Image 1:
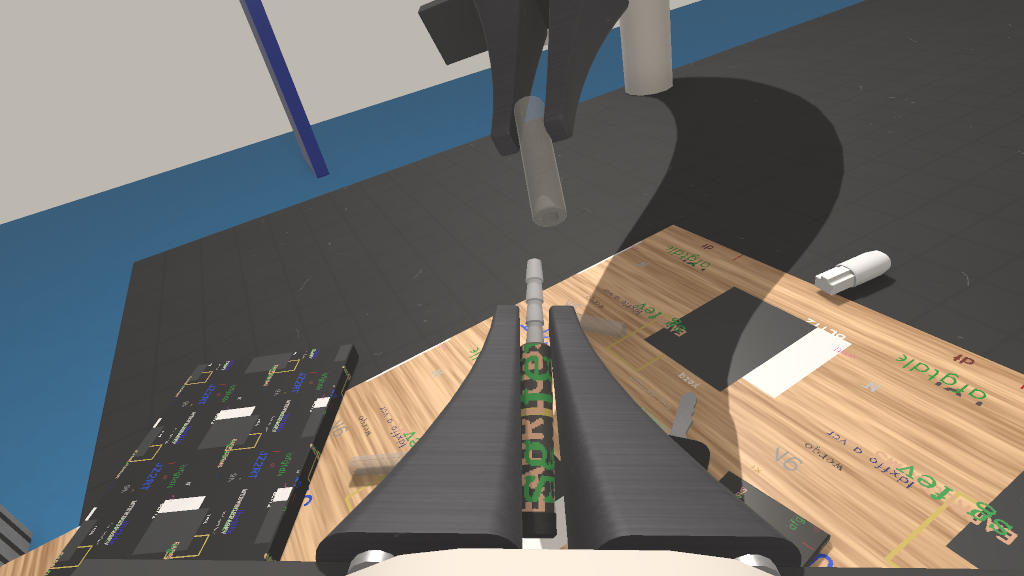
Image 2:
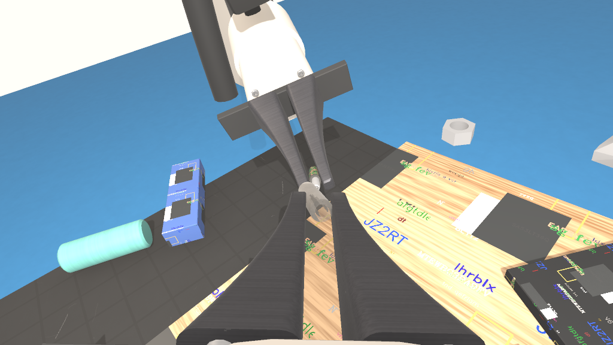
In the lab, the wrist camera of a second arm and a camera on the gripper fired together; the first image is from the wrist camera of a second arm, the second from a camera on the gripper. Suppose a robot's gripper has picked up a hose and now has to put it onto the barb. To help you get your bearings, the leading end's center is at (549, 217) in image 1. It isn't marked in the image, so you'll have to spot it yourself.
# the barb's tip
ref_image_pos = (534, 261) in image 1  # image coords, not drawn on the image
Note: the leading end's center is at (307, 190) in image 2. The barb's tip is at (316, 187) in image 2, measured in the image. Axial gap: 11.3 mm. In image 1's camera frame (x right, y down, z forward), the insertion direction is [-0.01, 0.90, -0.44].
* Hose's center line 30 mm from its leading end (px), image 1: (533, 129)
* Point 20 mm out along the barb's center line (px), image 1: (533, 194)
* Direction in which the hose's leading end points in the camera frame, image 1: [0.12, 0.87, -0.48]
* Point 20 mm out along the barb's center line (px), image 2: (317, 196)
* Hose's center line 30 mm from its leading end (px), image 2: (317, 205)
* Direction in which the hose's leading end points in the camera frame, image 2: [-0.14, -0.14, 0.98]
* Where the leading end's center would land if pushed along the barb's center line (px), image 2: (307, 186)
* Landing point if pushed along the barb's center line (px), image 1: (550, 257)
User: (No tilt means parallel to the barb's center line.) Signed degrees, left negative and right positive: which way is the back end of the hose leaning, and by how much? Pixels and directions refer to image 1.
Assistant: -8°
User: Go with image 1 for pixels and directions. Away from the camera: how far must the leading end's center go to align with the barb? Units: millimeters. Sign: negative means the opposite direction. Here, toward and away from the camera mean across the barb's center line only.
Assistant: 2
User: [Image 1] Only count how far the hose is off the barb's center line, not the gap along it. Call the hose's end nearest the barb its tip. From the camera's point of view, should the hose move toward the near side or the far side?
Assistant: Toward the far side.
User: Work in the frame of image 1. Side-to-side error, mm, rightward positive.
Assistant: 4 mm
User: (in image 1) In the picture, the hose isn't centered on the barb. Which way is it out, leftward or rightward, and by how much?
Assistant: Rightward, 4 mm
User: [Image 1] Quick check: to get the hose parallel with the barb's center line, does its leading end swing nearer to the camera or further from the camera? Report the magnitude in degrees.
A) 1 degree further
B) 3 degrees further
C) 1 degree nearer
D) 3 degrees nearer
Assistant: B
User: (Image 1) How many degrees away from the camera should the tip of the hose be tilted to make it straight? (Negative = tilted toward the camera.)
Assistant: 3°
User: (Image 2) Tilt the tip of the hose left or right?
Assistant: Right
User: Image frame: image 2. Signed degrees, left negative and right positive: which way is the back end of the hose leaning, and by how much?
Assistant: +8°
